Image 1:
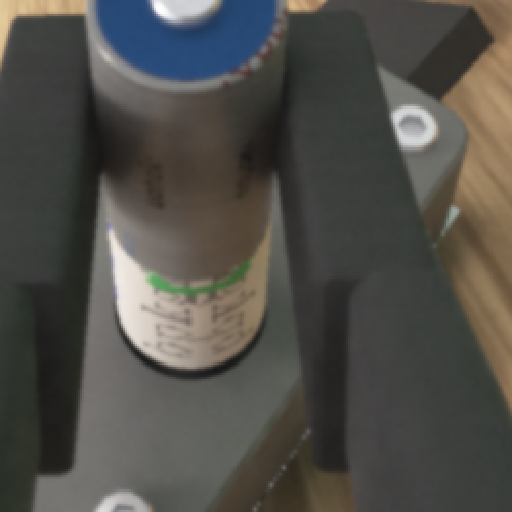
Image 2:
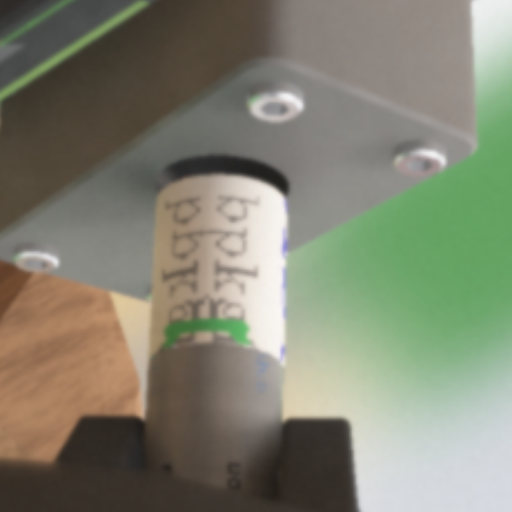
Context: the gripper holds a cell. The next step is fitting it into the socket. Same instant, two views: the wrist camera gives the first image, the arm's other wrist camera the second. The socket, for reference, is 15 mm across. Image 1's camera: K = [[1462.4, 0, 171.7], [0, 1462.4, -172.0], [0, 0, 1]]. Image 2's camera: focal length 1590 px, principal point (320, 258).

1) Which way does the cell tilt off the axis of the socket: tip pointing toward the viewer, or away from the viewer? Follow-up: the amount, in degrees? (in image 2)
0.0°
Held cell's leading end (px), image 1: (190, 296)
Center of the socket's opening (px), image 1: (191, 302)
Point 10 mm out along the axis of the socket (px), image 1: (190, 258)
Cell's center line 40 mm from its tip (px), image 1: (187, 76)
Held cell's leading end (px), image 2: (221, 201)
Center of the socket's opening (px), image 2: (222, 186)
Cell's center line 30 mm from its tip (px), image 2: (212, 463)
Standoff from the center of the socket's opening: 1.9 mm
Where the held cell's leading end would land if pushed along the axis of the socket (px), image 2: (222, 186)
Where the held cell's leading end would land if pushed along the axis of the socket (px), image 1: (190, 304)
